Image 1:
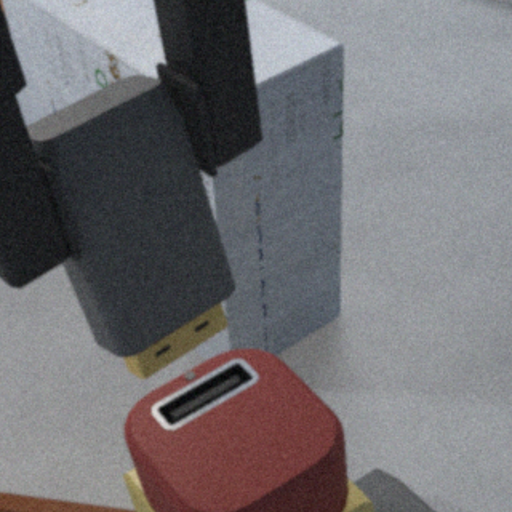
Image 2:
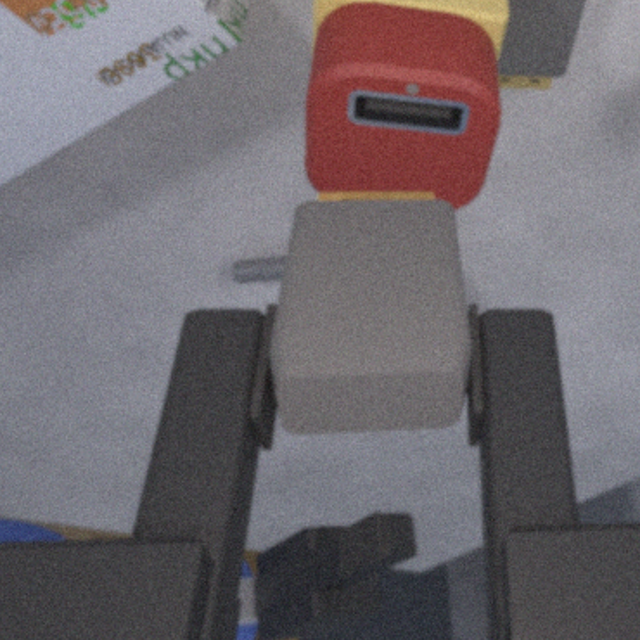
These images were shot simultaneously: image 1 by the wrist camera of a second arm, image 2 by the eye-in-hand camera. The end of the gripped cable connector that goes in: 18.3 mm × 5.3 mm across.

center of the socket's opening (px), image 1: (205, 393)
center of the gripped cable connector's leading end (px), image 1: (179, 348)
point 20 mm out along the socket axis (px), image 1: (187, 316)
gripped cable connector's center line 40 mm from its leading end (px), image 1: (95, 121)
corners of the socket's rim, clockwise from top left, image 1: (155, 409), (238, 361), (254, 378), (170, 427)
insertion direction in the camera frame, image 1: [0.10, 0.61, 0.78]
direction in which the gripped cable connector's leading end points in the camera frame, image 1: [0.24, 0.76, 0.61]
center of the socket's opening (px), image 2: (408, 113)
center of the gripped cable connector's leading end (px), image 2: (377, 205)
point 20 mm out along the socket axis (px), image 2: (406, 198)
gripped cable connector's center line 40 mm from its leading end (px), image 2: (372, 389)
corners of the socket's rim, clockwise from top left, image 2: (355, 94), (464, 107), (459, 130), (353, 118)
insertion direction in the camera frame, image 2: [-0.06, -0.78, 0.63]
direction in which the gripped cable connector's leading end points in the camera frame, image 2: [-0.12, -0.58, 0.80]
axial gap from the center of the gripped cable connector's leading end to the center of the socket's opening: 18.4 mm
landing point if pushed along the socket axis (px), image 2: (381, 127)
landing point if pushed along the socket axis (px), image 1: (196, 418)
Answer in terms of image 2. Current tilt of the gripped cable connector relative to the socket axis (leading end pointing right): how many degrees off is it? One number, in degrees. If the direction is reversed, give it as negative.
-1.3
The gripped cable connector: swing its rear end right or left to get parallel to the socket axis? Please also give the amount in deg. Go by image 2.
left, 1.3°
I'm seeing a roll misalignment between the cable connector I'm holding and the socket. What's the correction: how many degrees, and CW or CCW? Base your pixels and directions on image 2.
6.6° CW
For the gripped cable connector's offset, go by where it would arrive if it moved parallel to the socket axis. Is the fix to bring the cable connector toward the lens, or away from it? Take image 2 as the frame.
Toward the lens, 3.7 mm.
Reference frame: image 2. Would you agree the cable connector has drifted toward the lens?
No
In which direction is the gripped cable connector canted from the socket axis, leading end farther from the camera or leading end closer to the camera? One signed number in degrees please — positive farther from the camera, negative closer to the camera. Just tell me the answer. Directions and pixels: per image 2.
15.5
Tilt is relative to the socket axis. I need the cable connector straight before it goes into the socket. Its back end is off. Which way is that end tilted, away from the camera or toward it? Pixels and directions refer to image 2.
Toward the camera.
